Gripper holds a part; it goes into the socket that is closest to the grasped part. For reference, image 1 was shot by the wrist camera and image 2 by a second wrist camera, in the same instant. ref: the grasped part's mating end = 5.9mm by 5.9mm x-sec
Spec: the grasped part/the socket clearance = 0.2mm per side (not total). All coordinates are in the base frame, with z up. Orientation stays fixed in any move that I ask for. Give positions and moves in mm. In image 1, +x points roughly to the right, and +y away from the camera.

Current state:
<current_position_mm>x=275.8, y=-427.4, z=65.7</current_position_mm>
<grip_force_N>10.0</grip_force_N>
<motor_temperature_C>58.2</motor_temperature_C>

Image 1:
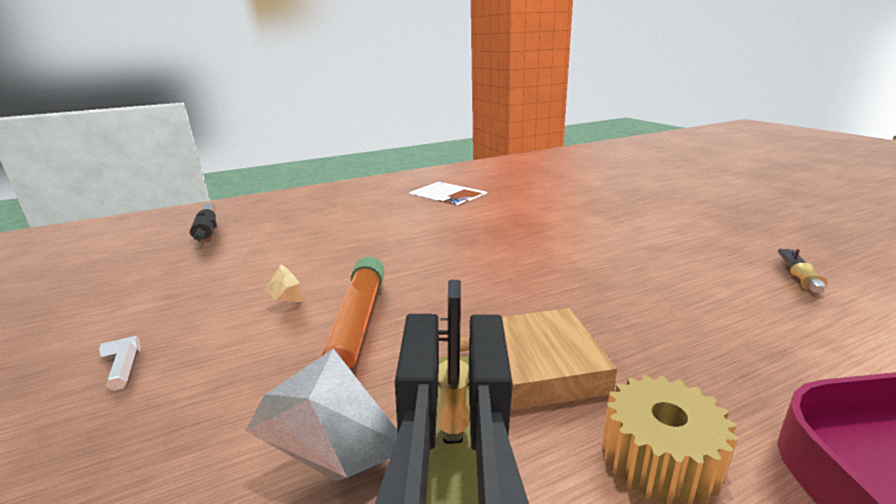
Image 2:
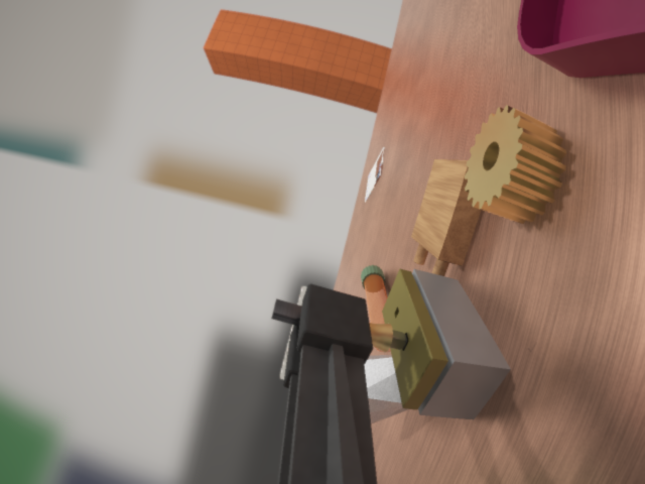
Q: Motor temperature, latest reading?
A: 58.2 C
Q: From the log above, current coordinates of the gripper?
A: x=275.8, y=-427.4, z=65.7
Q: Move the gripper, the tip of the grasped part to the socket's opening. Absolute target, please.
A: x=275.8, y=-427.3, z=65.5
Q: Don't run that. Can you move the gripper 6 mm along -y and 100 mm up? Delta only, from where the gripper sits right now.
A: x=0.0, y=-6.0, z=100.0
